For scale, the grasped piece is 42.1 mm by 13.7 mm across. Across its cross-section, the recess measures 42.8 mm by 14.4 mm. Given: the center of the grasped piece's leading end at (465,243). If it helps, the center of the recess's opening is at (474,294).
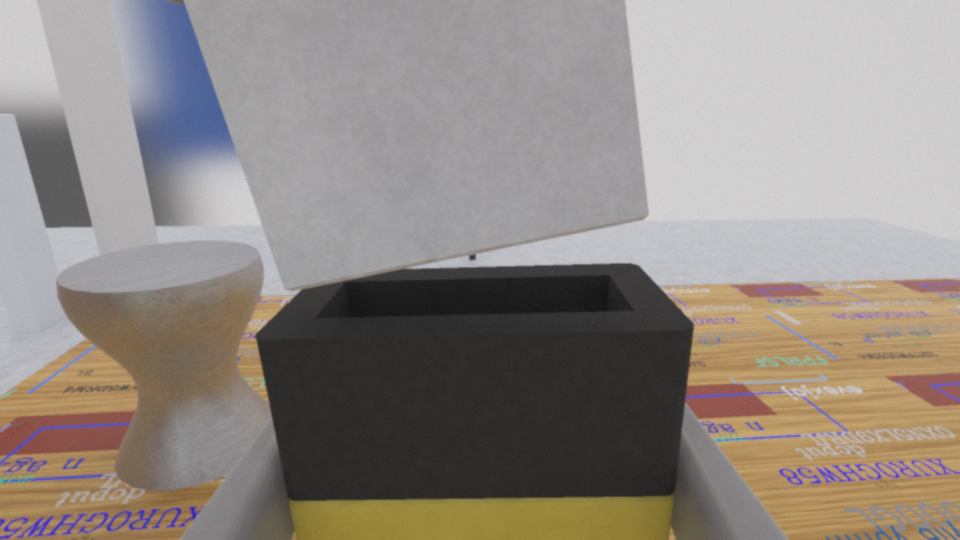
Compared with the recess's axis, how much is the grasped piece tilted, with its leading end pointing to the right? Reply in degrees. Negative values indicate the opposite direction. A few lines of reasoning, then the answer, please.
Leading end at (465,243)
20 mm back along its center line: (427,77)
If it were straight, that would be at (457,73)
The difference has a component of 30.4 px to the left
At about 8.78 px/mm, that's 30.4 / 8.78 = 3.5 mm
Its back end leans asin(3.5 / 20) = 10° that way, so its leading end points to the right
Answer: 10
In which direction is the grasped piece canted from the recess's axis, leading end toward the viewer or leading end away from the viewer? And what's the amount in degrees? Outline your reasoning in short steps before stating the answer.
If it were straight, the grasped piece would be seen about 75° from end-on
It's seen about 77° from end-on
Its back end leans 77 - 75 = 2° away from the viewer, so its leading end points toward the viewer
Answer: 2 deg toward
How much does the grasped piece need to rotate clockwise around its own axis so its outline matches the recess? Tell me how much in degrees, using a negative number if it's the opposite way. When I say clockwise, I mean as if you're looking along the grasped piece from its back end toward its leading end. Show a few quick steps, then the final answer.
Across its leading end, its midline runs from (310,274) to (627,210)
Matched to the recess, that would run from (311,274) to (627,210)
So it's rolled about 1° anticlockwise
Answer: 1
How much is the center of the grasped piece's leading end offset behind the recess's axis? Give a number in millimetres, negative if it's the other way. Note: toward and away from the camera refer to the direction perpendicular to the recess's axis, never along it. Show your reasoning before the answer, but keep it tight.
Leading end at (465,243), recess at (474,294)
Gap along the axis ≈ 10.0 mm
Pushed straight in, it lands at (468,315)
Its miss has a component of 20.7 px toward the viewer
Scale that way ≈ 2.75 px/mm
Offset = 20.7 / 2.75 = 7.5 mm
Answer: -7.5
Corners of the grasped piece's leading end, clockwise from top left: (292,291), (325,261), (614,202), (642,220)
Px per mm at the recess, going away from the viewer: 2.5
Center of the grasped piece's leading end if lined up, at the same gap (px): (472,228)
